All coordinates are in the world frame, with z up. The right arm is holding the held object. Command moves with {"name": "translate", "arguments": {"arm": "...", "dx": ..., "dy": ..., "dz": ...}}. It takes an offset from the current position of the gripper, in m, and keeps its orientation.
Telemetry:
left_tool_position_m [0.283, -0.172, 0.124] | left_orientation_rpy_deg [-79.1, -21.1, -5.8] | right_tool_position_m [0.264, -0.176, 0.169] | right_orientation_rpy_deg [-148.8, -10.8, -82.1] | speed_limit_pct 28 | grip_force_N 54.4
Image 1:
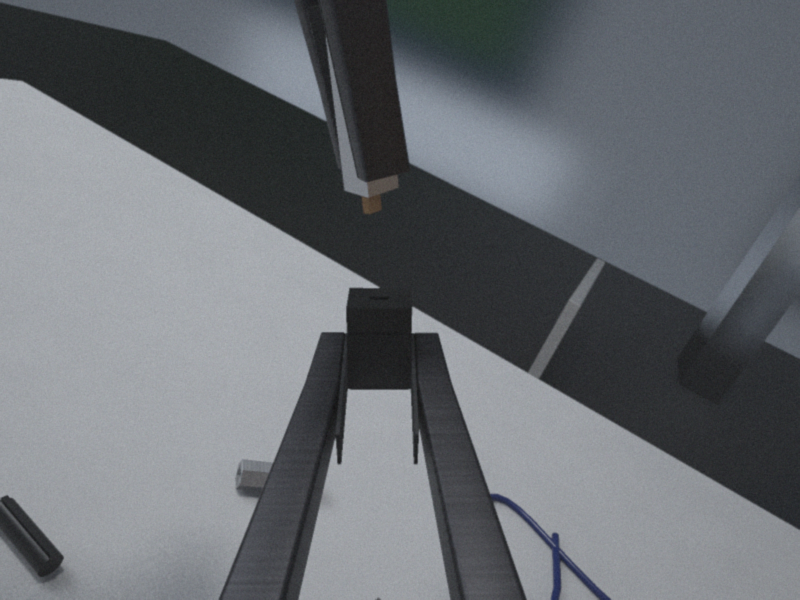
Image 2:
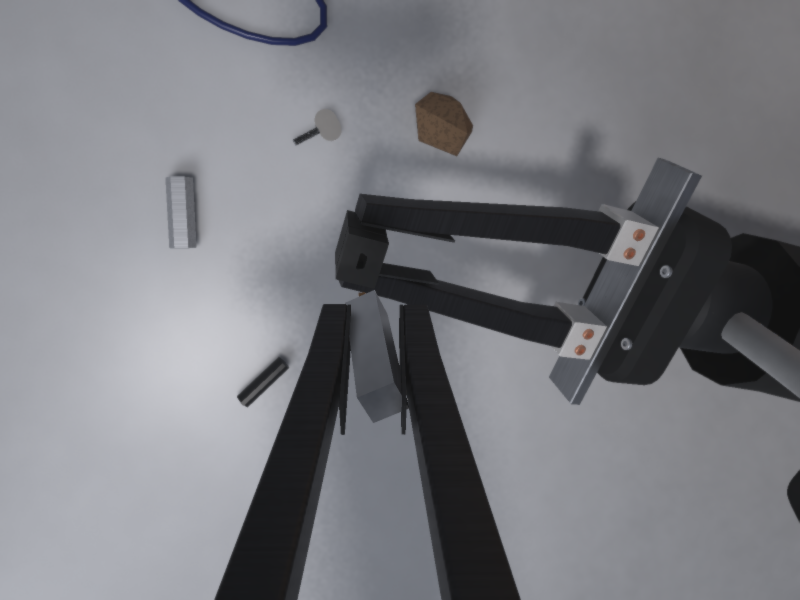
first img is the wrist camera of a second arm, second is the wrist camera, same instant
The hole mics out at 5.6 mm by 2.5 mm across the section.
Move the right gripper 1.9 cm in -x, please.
{"name": "translate", "arguments": {"arm": "right", "dx": -0.019, "dy": 0.000, "dz": 0.000}}
